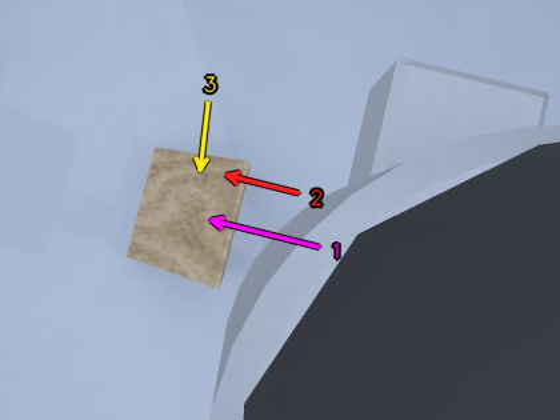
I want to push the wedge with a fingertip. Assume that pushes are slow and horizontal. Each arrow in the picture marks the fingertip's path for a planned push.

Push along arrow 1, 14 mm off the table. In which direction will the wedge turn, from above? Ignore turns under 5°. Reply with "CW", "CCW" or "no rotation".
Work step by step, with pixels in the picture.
The push goes from [318, 246] to [211, 220].
In the picture, it goes mostly left.
The center of mass is at [199, 216].
The push's line passes through the center of mass.
Pushing left, through the center of mass, slides it with almost no turn.
Answer: no rotation
